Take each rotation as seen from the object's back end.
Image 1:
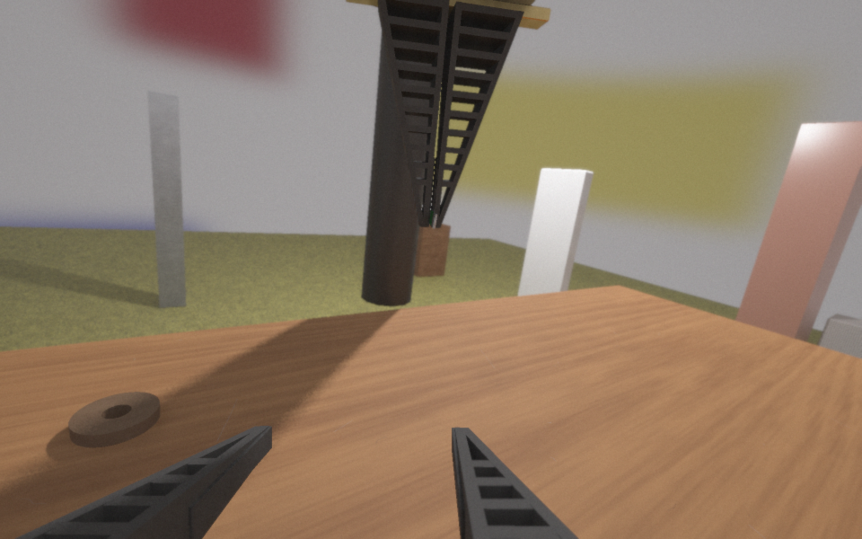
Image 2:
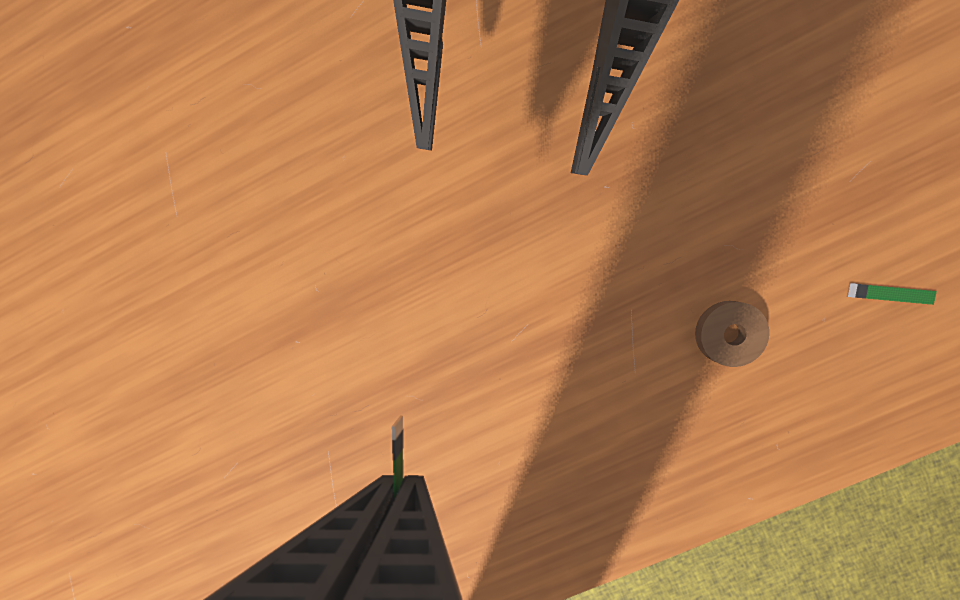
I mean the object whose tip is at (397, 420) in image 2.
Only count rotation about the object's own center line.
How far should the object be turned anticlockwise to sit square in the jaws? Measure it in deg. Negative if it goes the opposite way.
-6
